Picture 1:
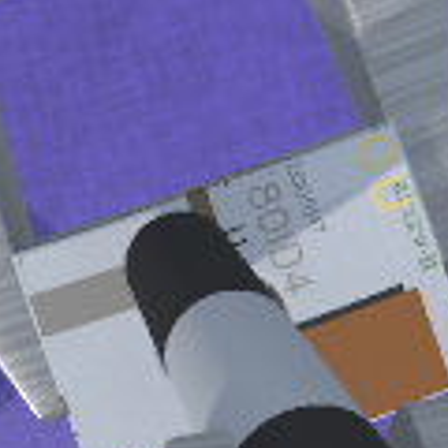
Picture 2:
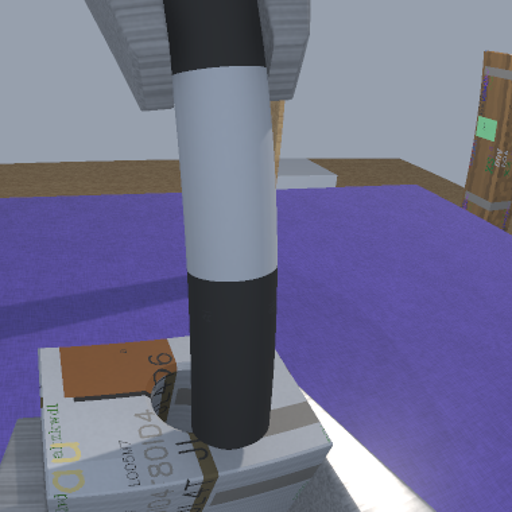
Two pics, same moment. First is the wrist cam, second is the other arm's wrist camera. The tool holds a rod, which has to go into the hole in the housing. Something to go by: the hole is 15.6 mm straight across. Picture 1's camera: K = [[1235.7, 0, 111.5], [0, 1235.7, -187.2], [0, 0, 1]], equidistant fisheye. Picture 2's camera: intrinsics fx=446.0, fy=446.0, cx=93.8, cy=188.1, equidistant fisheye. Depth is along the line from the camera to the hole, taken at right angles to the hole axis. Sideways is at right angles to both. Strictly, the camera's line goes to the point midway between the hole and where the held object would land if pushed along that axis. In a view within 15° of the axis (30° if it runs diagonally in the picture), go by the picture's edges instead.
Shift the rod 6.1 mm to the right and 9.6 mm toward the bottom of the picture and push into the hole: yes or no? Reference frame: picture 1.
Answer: No. Swing the rod's tail end 10° to the left and 14° toward the top of the picture, pivoting on its leading end. Then make that move, and guide it straight in.
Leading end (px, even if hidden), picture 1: (176, 258)
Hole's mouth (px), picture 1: (228, 334)
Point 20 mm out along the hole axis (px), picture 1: (235, 360)
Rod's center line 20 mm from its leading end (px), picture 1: (210, 317)
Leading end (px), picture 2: (229, 432)
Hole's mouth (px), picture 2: (193, 395)
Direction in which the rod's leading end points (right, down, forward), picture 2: [0.10, 0.99, 0.13]
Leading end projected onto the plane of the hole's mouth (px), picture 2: (226, 440)
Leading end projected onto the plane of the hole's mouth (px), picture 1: (176, 256)
